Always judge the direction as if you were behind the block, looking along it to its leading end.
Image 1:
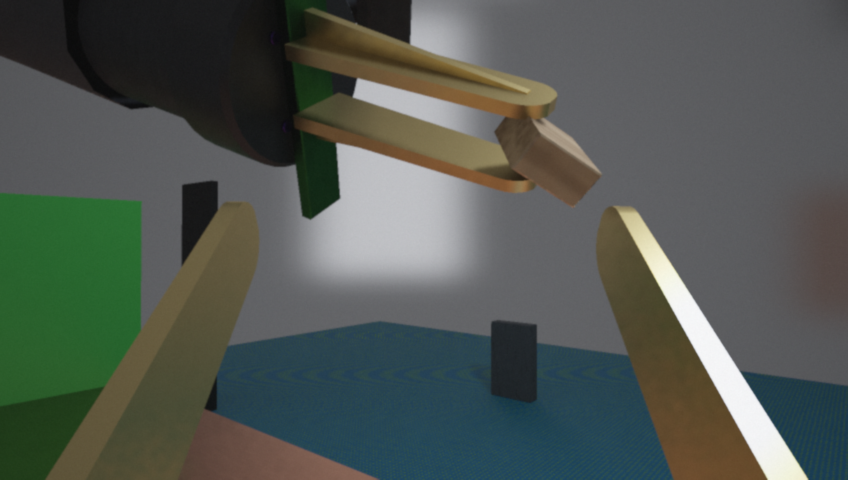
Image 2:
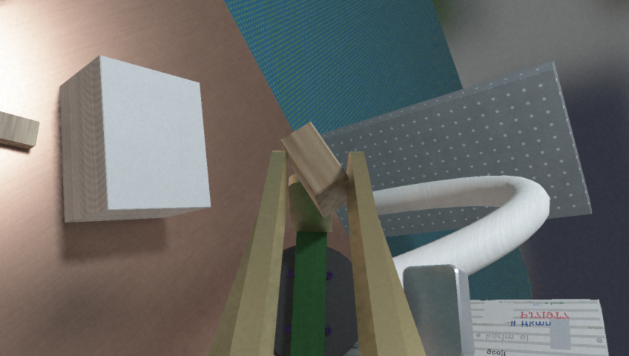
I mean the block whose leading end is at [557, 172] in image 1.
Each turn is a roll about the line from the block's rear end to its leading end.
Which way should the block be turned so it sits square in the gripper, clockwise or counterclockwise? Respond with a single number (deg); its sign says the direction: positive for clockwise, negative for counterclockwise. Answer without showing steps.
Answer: 32

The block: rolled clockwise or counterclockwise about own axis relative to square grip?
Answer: Counterclockwise
